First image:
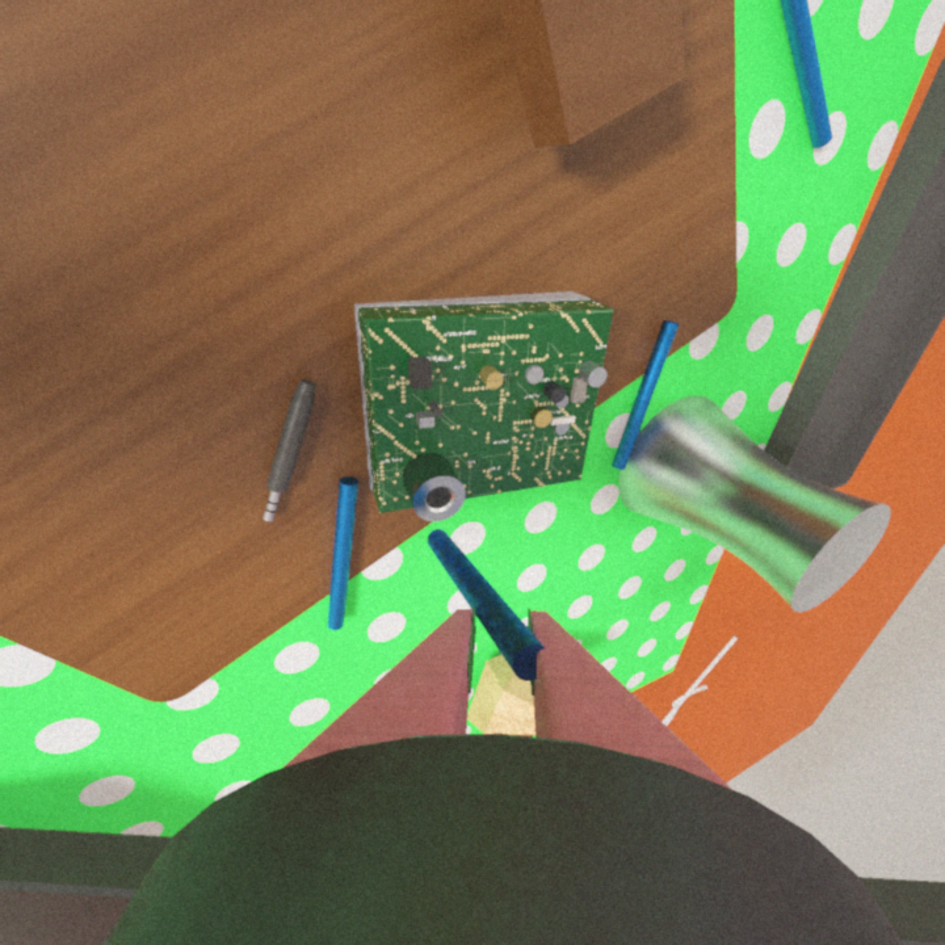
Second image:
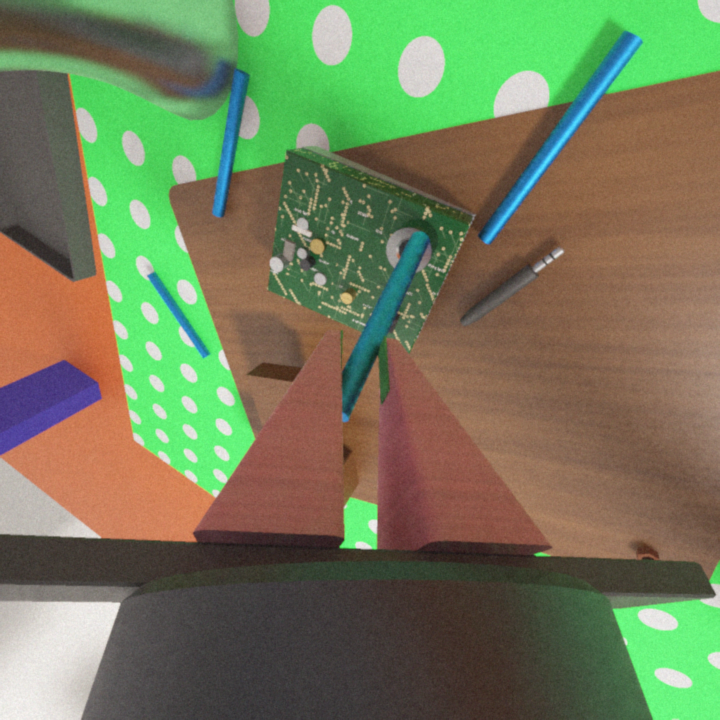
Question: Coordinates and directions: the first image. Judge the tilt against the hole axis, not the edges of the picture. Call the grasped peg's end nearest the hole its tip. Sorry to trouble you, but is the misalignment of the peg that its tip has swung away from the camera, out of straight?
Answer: Yes

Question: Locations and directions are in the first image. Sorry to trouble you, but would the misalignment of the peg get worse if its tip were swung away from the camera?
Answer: Yes

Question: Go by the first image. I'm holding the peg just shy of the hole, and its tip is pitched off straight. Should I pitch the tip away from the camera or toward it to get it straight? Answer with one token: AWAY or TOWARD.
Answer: TOWARD

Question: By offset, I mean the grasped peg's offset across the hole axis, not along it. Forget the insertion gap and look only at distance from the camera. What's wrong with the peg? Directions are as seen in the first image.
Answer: Too far from the camera.

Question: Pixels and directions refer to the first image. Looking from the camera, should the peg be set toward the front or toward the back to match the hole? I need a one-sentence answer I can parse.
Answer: It should be set toward the front.

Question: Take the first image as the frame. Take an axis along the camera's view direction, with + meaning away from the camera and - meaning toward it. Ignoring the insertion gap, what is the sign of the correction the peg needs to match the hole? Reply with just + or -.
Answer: -

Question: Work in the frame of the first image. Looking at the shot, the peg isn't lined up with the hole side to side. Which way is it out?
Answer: Left

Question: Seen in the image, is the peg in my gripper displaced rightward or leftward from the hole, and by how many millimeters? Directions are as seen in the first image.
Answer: Leftward, 6 mm
